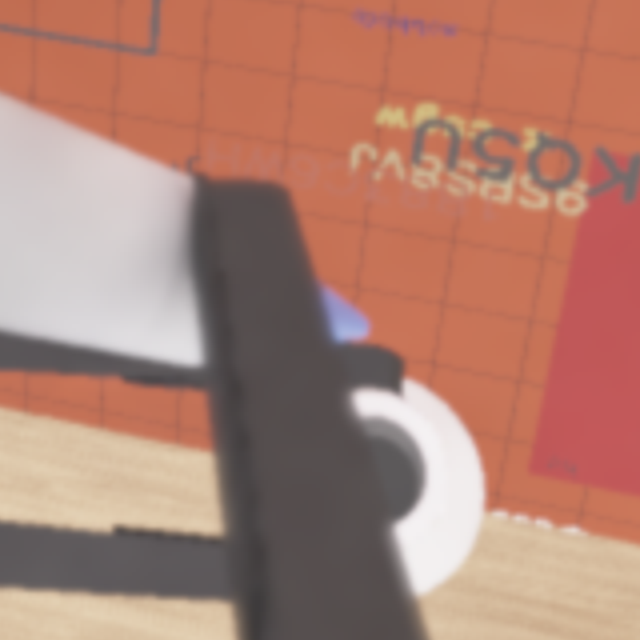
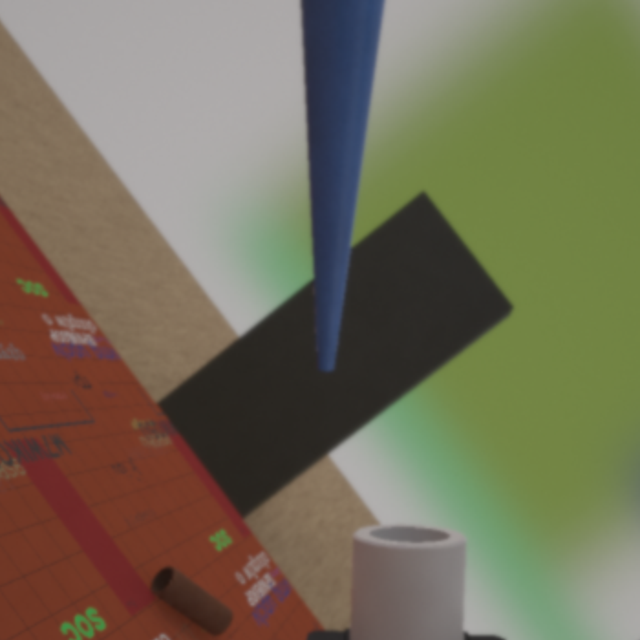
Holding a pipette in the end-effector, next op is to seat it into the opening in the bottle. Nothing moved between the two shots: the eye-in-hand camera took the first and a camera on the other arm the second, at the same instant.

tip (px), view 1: (358, 326)
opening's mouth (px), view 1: (372, 470)
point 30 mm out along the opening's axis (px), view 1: (372, 461)
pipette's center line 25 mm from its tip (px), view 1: (292, 305)
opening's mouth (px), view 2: (409, 534)
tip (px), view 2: (325, 368)
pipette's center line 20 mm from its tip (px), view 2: (331, 234)
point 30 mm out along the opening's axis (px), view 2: (415, 339)
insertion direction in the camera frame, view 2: [-0.03, 1.00, 0.07]
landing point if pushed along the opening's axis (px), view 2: (321, 534)
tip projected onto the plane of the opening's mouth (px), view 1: (359, 346)

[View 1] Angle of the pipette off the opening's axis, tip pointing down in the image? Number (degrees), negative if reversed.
-1

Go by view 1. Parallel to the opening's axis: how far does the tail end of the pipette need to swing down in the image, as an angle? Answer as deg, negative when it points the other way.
-1

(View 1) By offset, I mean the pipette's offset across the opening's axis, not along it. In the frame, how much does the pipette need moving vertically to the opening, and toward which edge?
13.6 mm, toward the bottom edge

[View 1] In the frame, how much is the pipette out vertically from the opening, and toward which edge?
13.6 mm, toward the top edge

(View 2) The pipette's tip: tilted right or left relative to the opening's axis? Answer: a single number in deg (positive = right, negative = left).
-2

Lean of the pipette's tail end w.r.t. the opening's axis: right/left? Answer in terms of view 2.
right
